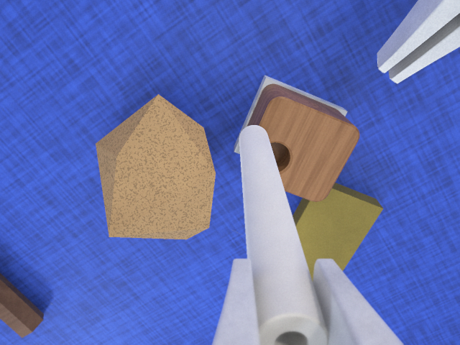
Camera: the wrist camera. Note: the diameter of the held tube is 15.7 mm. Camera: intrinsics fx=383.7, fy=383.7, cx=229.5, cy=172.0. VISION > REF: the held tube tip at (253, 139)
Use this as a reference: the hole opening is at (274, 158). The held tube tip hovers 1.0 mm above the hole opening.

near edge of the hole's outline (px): (270, 143)
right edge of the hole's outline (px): (290, 154)
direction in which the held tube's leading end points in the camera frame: [0.00, -0.39, 0.92]
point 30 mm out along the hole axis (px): (281, 181)
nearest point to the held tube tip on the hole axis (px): (274, 159)
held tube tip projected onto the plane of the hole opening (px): (253, 138)
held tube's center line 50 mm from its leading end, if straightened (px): (260, 176)
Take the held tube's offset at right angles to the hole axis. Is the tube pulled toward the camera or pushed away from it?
pulled
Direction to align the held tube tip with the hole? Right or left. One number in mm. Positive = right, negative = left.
8
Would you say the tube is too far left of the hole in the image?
Yes
